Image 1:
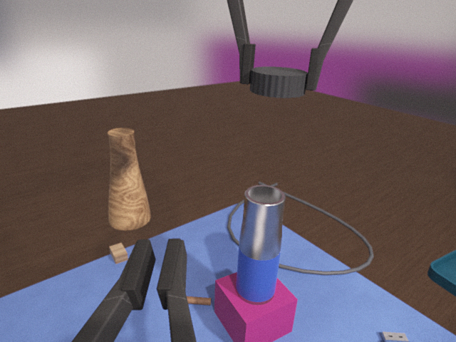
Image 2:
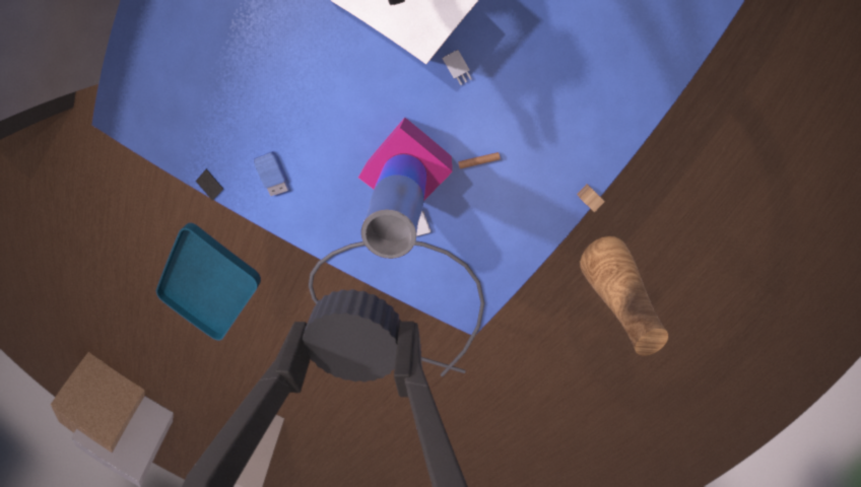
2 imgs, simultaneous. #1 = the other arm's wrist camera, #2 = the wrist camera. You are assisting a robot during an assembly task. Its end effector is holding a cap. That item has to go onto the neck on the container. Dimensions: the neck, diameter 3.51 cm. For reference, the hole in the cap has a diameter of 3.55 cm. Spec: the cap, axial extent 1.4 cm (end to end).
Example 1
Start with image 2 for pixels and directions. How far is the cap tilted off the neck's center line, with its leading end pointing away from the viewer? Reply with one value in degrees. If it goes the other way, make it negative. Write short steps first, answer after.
If it were straight, the cap would be seen about 45° from end-on
It's seen about 45° from end-on
Its rear end leans 45 - 45 = 0°
Answer: 0
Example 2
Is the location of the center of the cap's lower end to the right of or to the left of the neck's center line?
Left
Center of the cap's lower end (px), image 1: (277,91)
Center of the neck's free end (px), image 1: (265,194)
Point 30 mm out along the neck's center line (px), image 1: (268,162)
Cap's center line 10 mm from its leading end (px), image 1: (278,77)
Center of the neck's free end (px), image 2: (388,235)
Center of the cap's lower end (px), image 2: (356,326)
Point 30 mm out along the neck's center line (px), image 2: (381,261)
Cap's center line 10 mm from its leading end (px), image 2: (352,342)
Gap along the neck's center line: 89.3 mm
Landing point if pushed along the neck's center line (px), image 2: (384,227)
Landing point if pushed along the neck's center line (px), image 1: (266,198)
